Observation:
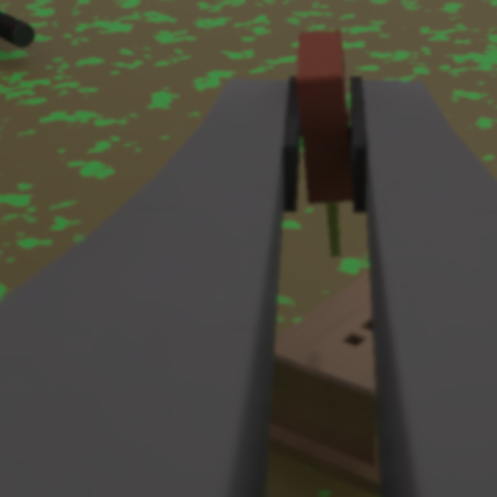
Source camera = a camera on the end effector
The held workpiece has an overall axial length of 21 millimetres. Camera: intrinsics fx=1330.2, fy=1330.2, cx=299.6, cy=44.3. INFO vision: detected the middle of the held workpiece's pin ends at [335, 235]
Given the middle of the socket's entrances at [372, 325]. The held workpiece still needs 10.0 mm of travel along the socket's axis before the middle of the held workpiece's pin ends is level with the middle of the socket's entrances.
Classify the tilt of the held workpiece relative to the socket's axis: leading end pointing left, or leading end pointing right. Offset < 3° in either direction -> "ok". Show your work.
Leading end at [335, 235]
20 mm back along its center line: [320, 63]
If it were straight, that would be at [334, 54]
The difference has a component of 13.1 px left
At about 10.02 px/mm, that's 13.1 / 10.02 = 1.3 mm
Its tail end leans asin(1.3 / 20) = 4° that way, so its leading end points right
=> Right
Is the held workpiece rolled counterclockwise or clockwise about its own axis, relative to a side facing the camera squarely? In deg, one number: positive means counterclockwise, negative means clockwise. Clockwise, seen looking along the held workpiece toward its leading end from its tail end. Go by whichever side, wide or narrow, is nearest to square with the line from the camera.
-2
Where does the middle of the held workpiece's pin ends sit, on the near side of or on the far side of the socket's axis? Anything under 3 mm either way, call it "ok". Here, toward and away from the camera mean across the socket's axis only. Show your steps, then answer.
Leading end at [335, 235], socket at [372, 325]
Gap along the axis ≈ 10.0 mm
Pushed straight in, it lands at [335, 320]
Its miss has a component of 4.4 px to the far side
Scale that way ≈ 4.71 px/mm
Offset = 4.4 / 4.71 = 0.9 mm
=> ok
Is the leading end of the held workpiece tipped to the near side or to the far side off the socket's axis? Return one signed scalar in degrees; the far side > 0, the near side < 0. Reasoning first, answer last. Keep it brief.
If it were straight, the held workpiece would be seen about 64° from end-on
It's seen about 58° from end-on
Its tail end leans 64 - 58 = 6° to the near side, so its leading end points to the far side
=> 6
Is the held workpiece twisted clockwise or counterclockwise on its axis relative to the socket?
Counterclockwise
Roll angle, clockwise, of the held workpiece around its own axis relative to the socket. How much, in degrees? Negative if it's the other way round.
-35
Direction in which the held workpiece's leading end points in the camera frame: [0.08, 0.91, 0.40]
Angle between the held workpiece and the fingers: 83°
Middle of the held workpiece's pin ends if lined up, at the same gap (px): [372, 239]
